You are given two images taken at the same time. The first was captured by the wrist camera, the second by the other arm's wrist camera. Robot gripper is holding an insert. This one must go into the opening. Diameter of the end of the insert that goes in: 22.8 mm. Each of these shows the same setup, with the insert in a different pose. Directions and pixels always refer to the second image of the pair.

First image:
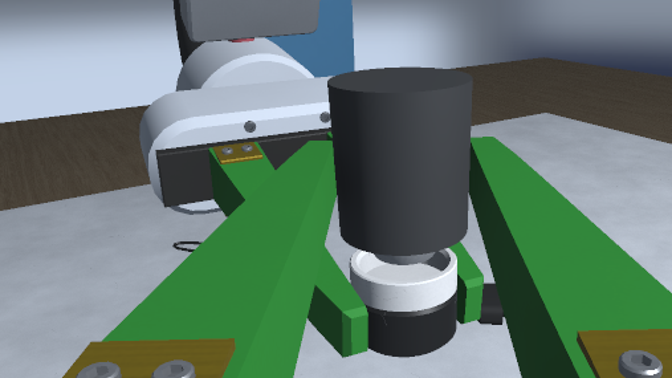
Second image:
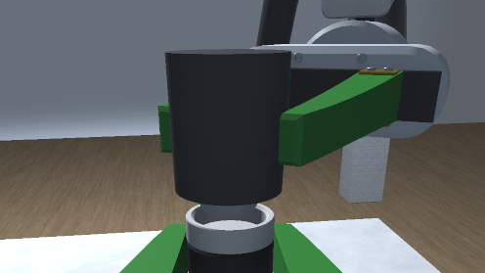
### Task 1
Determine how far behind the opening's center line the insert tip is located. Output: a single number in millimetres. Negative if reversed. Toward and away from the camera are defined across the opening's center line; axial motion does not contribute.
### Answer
-0.2
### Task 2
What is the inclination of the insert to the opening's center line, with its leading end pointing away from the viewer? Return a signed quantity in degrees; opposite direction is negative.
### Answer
0
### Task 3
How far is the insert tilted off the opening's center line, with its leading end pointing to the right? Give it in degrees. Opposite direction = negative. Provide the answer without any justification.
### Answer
0
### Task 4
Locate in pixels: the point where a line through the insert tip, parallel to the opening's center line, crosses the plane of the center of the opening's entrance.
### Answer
(228, 214)
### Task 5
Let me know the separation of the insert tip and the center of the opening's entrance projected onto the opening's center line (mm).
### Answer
2.0 mm

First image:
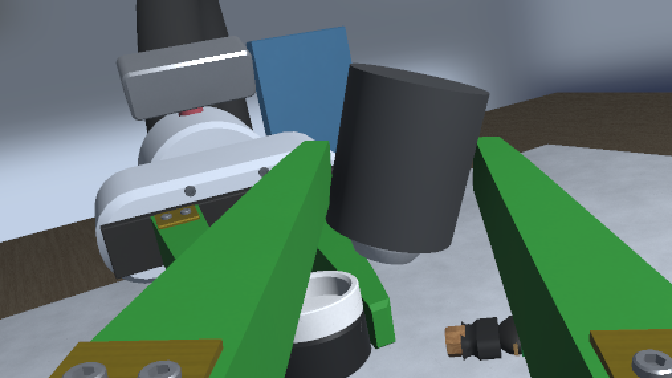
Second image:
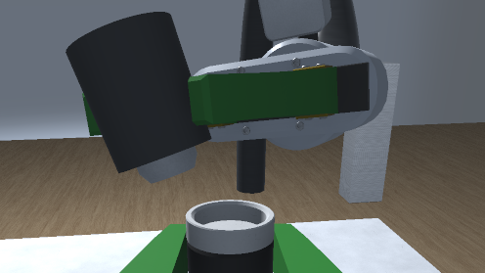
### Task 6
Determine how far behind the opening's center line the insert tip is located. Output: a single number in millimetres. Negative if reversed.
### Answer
16.2
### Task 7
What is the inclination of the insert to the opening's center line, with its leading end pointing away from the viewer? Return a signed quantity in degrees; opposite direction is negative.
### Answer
-11
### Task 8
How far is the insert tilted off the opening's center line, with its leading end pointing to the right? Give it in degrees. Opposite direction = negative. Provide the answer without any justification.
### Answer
19
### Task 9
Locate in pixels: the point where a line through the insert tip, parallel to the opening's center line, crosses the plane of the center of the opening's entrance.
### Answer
(174, 200)
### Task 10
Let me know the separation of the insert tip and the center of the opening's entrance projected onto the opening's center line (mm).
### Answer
10.0 mm
